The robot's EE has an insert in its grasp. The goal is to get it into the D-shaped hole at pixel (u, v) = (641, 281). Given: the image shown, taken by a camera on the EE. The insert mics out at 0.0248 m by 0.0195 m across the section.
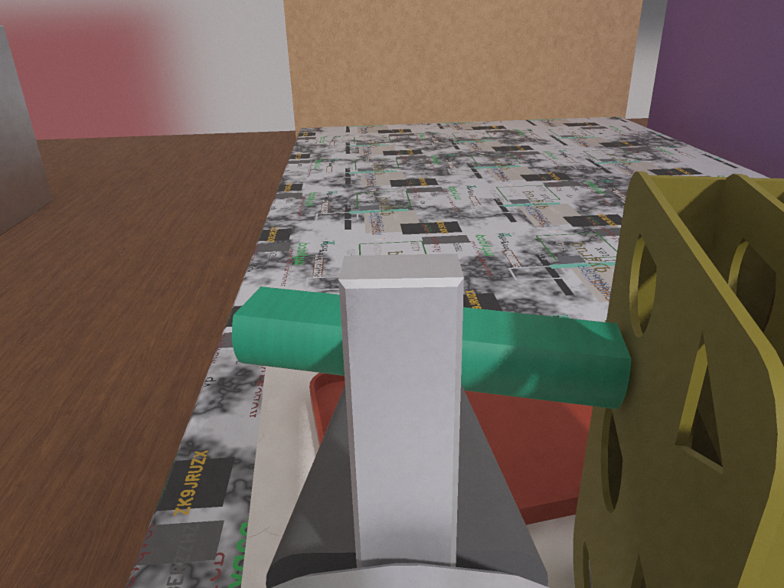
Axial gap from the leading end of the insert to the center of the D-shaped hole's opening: 2.1 mm

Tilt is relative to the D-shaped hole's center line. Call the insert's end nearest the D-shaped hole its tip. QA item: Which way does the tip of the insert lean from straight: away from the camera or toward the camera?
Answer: The tip leans 2.8° away from the camera.

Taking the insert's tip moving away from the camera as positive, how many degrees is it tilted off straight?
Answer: 2.8°

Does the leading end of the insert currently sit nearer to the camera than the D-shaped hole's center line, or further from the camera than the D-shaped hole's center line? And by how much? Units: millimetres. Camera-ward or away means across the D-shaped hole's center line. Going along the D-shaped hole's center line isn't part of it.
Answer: Further, 11.9 mm

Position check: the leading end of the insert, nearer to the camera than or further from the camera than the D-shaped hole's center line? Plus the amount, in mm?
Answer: Further, 11.9 mm

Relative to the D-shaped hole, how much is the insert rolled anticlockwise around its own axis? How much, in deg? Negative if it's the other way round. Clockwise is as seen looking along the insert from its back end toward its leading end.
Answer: 2.6
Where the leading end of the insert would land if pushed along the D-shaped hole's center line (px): (626, 363)
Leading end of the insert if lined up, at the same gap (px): (633, 280)

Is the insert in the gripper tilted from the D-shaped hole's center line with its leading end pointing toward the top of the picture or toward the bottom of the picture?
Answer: Down

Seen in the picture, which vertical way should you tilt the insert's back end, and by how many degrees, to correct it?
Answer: Down, 1.9°
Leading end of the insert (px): (618, 362)
